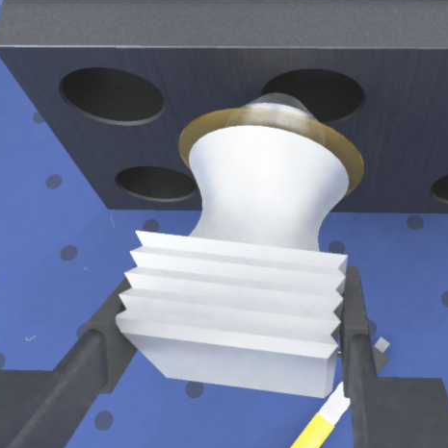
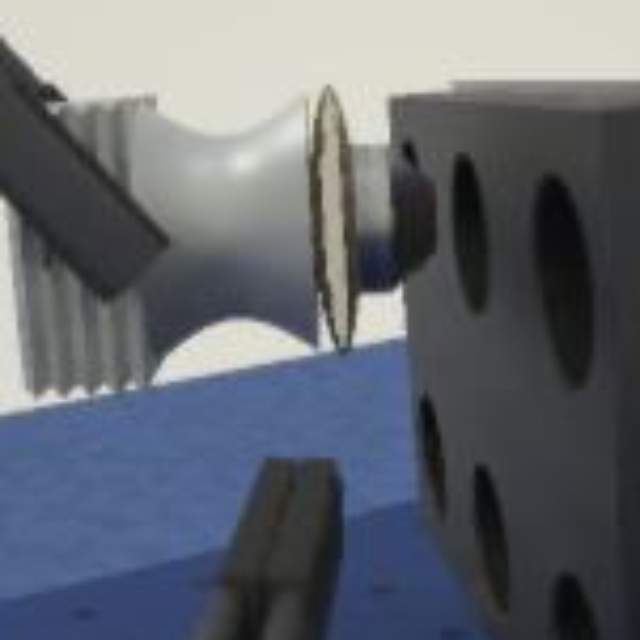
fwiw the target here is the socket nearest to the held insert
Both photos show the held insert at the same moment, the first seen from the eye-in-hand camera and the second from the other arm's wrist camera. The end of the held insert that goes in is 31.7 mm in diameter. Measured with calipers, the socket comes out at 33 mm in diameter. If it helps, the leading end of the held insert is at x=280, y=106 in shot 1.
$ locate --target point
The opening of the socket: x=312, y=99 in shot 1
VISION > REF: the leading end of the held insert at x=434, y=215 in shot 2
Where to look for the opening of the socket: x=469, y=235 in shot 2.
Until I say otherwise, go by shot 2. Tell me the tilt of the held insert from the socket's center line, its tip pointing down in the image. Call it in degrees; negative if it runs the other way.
2

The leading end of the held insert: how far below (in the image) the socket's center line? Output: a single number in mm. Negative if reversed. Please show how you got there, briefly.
Tip at x=434, y=215, socket at x=469, y=235
Gap along the axis ≈ 5.0 mm
Pushed straight in, it lands at x=457, y=213
Its miss has a component of 23.3 px up in the image
Scale that way ≈ 4.8 px/mm
Offset = 23.3 / 4.8 = 4.9 mm
=> -4.9

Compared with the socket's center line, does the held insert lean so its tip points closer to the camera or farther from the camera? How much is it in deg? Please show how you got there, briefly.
If it were straight, the held insert would be seen about 80° from end-on
It's seen about 86° from end-on
Its back end leans 86 - 80 = 6° farther from the camera, so its tip points closer to the camera
=> closer, 6°

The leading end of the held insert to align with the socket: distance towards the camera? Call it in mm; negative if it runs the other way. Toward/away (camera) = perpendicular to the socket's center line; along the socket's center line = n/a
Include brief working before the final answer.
Shot 2: tip at x=434, y=215, socket at x=469, y=235
Shot 1: tip at x=280, y=106, socket at x=312, y=99
Let g be the gap along the axis, d the offset away from shot 2's camera, and s the offset downward in shot 2
s ≈ -4.9 mm
In shot 2 it looks 6.9 mm out along the axis: 0.98 g + 0.2 d = 6.9
In shot 1 it looks -10.4 mm across the axis (right is positive): -0.99 d + 0.14 s = -10.4
Solving: g = 5.0 mm, d = 9.8 mm
=> 9.8
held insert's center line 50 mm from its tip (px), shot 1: x=256, y=248
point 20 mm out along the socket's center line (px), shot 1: x=311, y=152
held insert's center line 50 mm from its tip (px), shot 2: x=197, y=229
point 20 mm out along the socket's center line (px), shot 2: x=372, y=245
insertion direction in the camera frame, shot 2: [0.98, -0.11, 0.15]
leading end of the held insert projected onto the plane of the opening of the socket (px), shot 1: x=281, y=93
